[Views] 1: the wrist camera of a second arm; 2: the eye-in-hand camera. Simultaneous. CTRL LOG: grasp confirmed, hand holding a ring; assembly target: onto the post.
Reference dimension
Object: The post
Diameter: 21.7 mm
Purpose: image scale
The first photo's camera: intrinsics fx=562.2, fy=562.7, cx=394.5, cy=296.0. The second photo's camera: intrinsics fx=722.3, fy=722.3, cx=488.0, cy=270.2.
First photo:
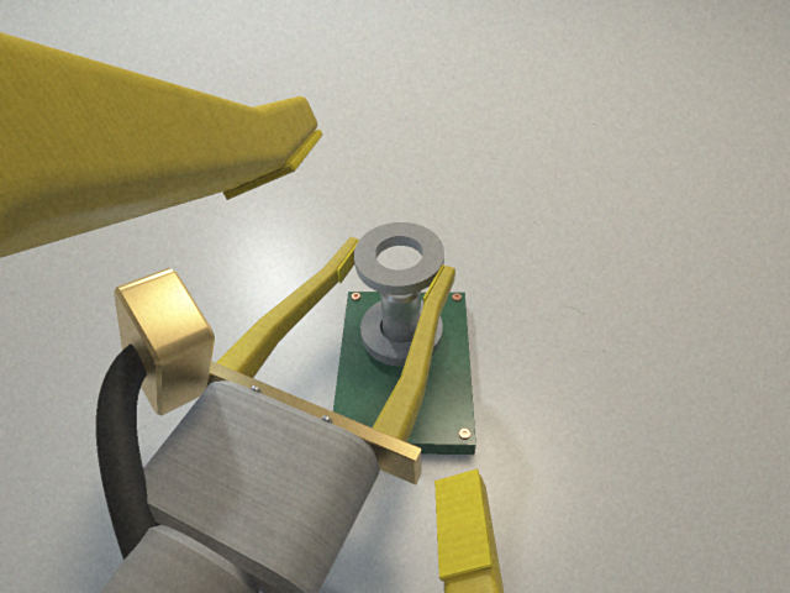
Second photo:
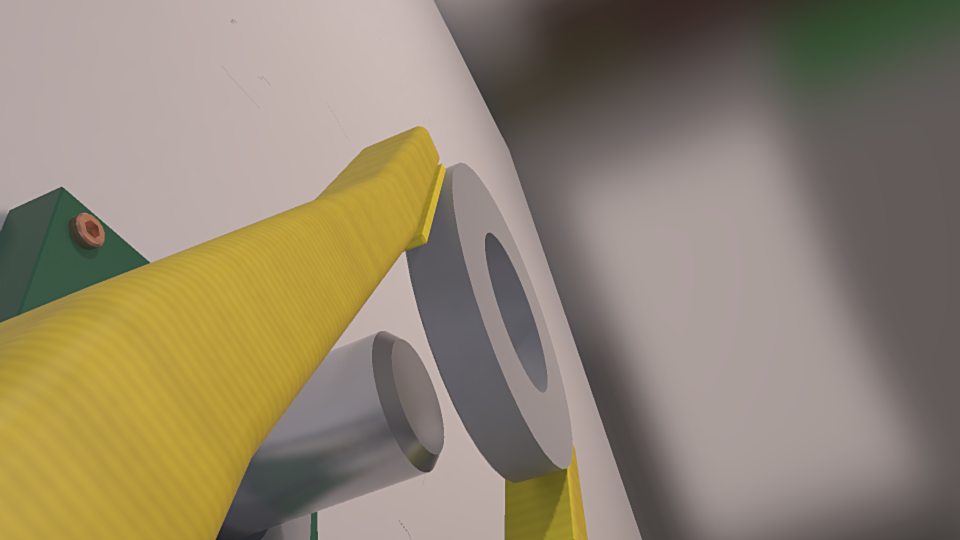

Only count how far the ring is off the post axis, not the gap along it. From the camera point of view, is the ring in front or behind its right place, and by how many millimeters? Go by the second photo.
Behind, 4 mm

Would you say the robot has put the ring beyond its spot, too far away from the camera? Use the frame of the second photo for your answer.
Yes

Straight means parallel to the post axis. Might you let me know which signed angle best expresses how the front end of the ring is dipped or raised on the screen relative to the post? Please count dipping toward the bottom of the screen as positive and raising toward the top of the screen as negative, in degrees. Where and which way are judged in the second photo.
-2°

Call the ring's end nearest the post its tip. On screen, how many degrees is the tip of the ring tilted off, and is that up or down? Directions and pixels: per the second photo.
2°, up

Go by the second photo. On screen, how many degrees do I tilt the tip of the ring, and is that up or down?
2°, down

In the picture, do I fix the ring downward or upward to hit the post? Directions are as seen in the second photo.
Fix it downward in the picture.

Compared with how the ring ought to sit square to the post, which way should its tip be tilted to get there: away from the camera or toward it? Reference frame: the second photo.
Toward it
